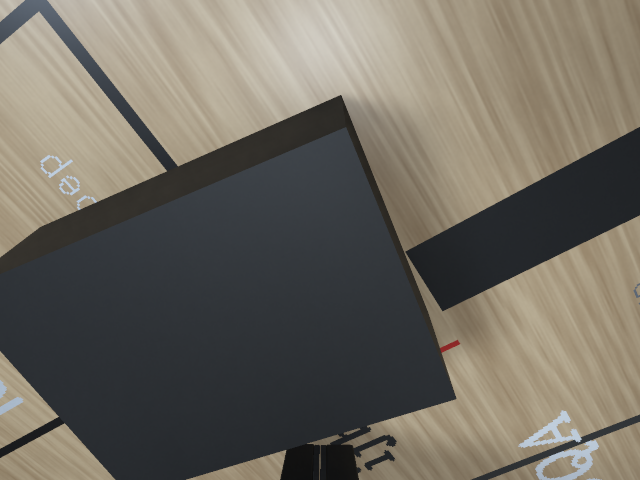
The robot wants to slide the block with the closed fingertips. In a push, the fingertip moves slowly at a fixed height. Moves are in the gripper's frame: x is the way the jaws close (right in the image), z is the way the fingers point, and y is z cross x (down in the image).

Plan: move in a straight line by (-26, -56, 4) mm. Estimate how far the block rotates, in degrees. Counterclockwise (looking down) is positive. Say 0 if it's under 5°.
-30
